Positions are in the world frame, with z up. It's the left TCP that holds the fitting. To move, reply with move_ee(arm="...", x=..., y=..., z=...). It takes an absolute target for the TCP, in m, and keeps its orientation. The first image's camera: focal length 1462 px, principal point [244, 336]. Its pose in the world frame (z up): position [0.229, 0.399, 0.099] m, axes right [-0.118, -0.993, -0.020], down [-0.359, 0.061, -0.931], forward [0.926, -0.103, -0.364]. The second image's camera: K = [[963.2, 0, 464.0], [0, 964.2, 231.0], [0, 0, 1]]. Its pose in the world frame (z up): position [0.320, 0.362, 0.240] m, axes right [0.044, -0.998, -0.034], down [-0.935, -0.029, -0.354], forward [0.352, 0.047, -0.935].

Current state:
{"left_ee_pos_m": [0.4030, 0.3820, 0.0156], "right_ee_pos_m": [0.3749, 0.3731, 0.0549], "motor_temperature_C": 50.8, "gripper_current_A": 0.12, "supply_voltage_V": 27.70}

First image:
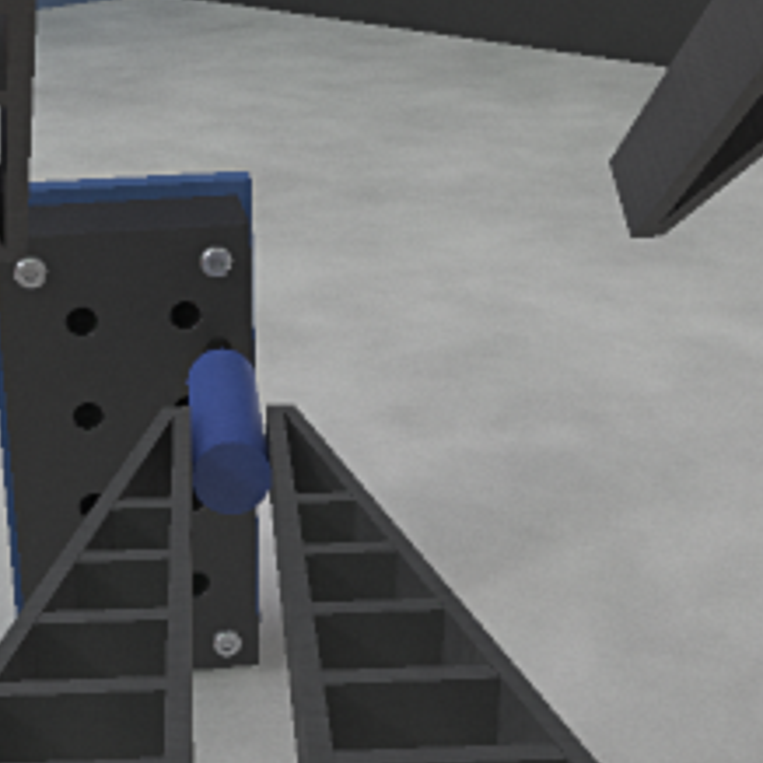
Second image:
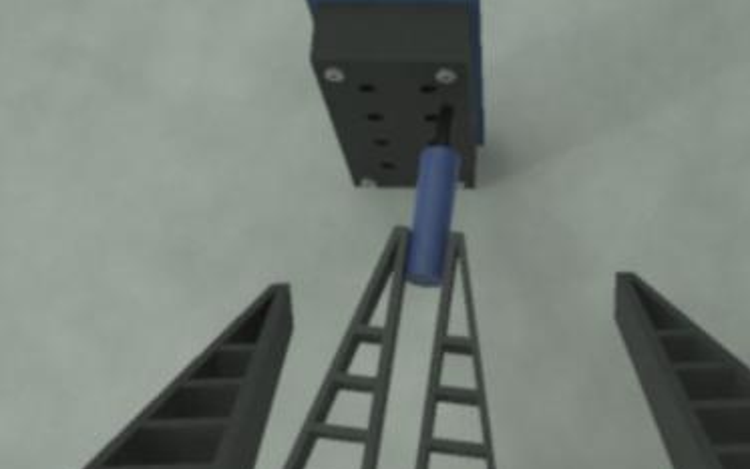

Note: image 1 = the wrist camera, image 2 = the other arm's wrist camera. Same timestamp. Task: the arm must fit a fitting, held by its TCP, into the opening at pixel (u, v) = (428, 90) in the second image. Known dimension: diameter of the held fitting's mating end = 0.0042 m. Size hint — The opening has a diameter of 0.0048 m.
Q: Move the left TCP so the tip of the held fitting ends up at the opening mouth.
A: move_ee(arm="left", x=0.4054, y=0.3867, z=0.0205)
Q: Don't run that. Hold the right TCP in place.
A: move_ee(arm="right", x=0.3749, y=0.3731, z=0.0549)
